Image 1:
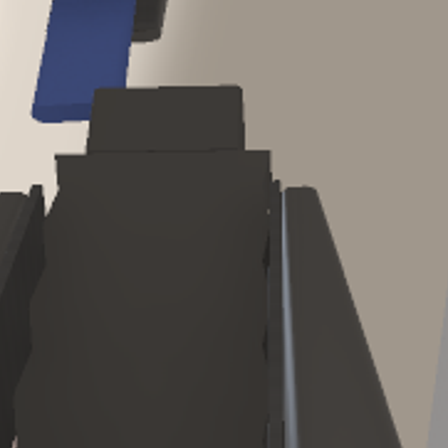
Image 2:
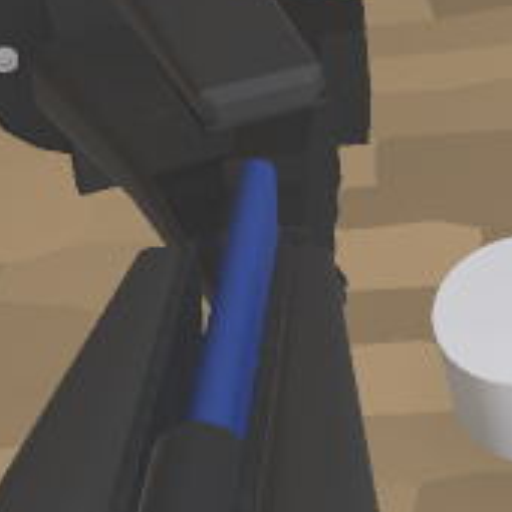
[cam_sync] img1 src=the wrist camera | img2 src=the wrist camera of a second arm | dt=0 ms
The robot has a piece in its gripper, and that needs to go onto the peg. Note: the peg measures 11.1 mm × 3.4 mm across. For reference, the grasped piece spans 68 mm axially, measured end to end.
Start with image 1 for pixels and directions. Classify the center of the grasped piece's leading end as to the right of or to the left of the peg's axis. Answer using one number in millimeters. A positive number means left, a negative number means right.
-11.1

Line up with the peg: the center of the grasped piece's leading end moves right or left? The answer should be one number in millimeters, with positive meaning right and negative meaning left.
-11.1

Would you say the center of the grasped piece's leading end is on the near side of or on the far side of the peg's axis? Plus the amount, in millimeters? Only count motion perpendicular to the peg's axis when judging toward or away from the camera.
2.4 mm to the near side

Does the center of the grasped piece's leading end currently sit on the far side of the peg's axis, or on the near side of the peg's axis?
Near side

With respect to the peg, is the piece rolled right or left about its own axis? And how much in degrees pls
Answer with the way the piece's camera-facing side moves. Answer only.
4.1 degrees right

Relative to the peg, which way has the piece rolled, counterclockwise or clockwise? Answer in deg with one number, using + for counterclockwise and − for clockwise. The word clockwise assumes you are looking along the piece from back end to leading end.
-4.1
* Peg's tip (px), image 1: (76, 112)
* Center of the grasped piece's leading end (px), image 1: (171, 110)
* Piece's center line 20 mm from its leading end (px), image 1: (160, 258)
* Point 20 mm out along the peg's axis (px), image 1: (53, 260)
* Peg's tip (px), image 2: (260, 207)
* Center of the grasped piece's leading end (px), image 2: (270, 301)
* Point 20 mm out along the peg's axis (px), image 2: (277, 118)
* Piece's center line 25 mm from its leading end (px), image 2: (289, 182)
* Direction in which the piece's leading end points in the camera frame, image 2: [0.02, 0.39, -0.92]
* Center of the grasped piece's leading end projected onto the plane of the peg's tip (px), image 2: (270, 302)
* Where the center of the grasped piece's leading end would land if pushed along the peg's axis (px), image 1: (171, 109)

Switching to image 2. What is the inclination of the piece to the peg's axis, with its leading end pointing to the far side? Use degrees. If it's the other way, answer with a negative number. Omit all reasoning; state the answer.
0.0

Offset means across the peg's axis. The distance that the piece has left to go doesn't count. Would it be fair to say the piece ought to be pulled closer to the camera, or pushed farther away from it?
pulled

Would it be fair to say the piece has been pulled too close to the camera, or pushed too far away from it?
pushed
